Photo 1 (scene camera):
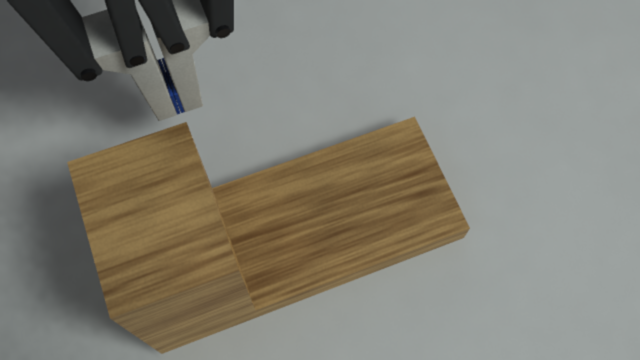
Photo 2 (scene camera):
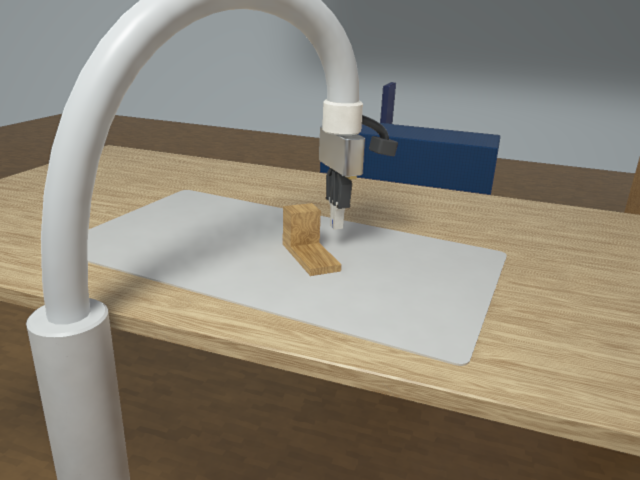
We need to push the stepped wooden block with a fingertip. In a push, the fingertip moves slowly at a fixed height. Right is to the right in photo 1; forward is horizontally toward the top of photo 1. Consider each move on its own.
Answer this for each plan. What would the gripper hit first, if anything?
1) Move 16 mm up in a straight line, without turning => Nothing
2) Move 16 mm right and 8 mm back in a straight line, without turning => Nothing
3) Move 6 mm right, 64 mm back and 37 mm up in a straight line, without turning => The stepped wooden block
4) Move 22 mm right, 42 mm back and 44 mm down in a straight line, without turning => The stepped wooden block
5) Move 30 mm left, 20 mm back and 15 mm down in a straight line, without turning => Nothing
